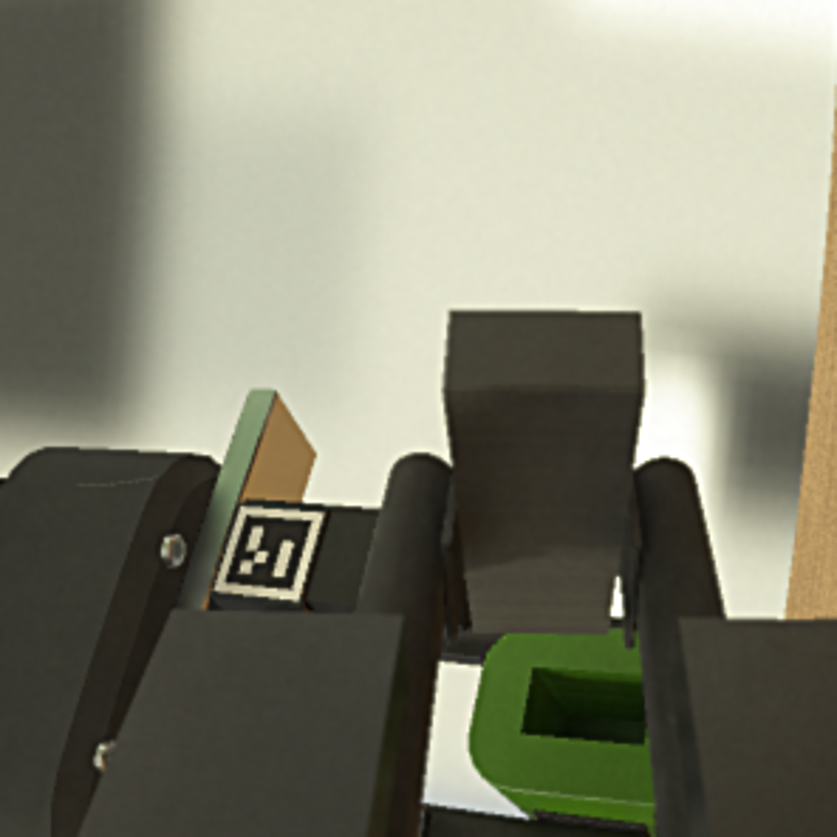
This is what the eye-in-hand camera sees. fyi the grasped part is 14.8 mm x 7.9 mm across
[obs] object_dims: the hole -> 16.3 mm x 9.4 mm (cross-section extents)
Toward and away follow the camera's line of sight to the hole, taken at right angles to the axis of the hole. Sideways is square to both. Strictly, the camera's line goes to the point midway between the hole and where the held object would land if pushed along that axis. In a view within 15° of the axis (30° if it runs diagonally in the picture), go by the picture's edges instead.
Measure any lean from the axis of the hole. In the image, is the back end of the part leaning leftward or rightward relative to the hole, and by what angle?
Rightward, 13°
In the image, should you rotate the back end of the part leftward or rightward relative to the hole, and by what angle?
Leftward, 13°
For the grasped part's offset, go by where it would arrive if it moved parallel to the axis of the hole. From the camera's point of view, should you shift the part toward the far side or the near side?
The near side
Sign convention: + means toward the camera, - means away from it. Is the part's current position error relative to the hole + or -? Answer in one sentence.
The error is -.
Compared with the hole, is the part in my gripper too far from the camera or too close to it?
It's too far from the camera.
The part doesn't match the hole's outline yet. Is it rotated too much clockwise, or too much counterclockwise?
It's rotated too much counterclockwise.
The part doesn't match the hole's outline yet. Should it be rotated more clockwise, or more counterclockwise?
It should be rotated more clockwise.
